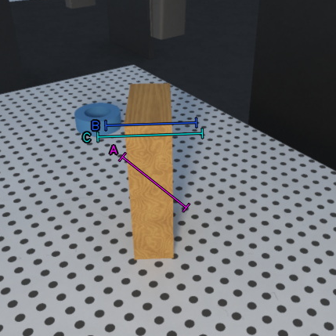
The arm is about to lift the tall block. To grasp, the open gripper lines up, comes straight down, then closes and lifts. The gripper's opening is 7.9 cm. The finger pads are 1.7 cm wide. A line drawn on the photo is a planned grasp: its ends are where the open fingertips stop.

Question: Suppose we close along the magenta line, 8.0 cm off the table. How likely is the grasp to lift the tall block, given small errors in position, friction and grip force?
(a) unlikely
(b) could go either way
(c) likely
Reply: a
